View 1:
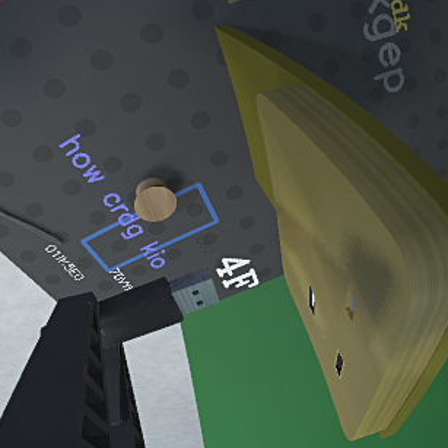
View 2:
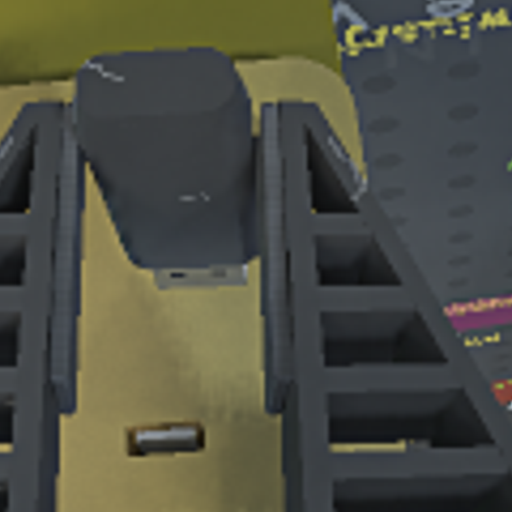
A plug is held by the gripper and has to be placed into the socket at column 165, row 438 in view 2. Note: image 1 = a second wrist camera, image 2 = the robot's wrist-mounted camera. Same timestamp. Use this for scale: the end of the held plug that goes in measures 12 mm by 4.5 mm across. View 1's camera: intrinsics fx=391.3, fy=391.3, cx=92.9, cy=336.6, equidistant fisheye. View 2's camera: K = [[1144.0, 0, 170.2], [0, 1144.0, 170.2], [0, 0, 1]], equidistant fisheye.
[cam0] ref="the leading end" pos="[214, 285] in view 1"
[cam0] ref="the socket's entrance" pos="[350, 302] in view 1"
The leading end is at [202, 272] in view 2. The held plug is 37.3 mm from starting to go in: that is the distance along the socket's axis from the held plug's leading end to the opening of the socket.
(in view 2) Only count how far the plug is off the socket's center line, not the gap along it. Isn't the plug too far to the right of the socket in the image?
Yes
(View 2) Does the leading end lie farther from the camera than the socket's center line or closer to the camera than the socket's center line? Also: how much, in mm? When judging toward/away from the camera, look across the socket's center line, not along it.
11 mm farther
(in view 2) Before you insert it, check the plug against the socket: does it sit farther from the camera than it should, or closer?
Farther
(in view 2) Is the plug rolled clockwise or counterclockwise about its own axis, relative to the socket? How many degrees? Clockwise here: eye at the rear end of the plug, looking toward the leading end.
4 degrees clockwise
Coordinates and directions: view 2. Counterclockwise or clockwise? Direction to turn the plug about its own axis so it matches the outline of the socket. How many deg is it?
4 degrees counterclockwise
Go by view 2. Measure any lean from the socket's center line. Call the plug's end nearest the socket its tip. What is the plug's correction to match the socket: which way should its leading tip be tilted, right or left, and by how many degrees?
Left, 2 degrees
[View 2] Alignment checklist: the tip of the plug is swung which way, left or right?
right
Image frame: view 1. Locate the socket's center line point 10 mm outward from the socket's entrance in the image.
[320, 312]
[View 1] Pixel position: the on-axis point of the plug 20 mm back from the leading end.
[149, 308]
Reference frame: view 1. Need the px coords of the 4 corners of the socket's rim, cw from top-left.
[348, 281], [356, 295], [352, 322], [345, 308]
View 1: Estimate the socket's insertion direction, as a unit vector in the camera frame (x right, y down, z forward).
[0.90, -0.28, -0.32]
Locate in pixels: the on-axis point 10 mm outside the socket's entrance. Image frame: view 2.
[159, 423]
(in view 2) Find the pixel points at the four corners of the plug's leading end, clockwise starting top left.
[157, 258], [246, 254], [247, 286], [157, 290]
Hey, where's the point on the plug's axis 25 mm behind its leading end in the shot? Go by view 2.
[183, 199]
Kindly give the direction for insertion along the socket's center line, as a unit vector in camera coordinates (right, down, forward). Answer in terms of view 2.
[0.09, 0.45, 0.89]
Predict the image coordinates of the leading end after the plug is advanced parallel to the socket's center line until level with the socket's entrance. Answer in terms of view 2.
[216, 356]
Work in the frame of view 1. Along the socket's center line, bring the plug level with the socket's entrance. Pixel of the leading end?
[333, 248]
